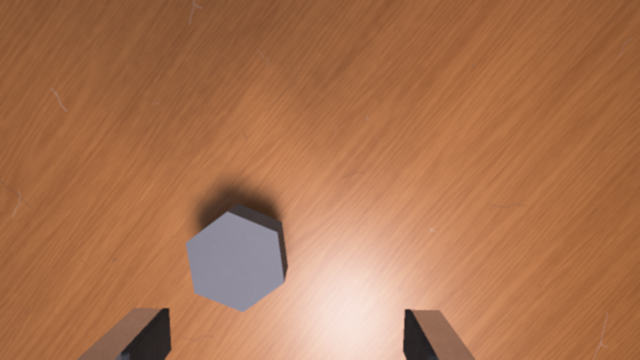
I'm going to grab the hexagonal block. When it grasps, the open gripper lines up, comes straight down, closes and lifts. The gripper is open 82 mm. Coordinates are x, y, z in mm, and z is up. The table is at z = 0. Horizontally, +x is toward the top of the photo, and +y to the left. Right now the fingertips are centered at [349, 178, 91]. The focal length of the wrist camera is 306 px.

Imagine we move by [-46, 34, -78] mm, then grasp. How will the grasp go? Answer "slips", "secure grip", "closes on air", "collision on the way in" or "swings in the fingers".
closes on air

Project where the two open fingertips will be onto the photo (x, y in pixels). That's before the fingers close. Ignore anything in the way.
[179, 322] and [311, 323]

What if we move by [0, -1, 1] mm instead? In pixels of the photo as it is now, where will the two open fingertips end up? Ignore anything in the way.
[173, 330] and [407, 331]

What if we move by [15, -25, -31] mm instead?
[258, 255] and [440, 256]

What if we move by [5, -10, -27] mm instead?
[221, 280] and [408, 282]

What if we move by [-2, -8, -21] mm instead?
[215, 303] and [408, 304]
